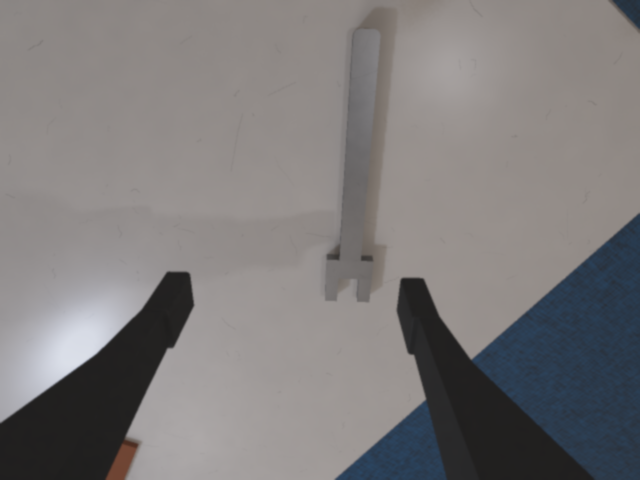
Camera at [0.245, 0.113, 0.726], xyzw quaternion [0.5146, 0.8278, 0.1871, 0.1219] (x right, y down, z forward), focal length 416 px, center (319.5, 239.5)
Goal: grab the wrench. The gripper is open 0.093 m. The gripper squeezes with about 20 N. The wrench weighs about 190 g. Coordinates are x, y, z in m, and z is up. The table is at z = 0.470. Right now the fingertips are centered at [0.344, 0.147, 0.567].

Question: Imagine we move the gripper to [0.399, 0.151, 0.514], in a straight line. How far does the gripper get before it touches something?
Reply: All the way

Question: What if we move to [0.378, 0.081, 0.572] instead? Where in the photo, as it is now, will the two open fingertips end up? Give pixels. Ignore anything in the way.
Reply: [22, 299] and [231, 304]

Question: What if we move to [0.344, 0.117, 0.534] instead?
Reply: [155, 232] and [337, 237]

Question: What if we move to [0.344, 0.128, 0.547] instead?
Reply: [167, 252] and [358, 257]

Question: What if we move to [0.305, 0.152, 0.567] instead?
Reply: [234, 224] and [456, 230]
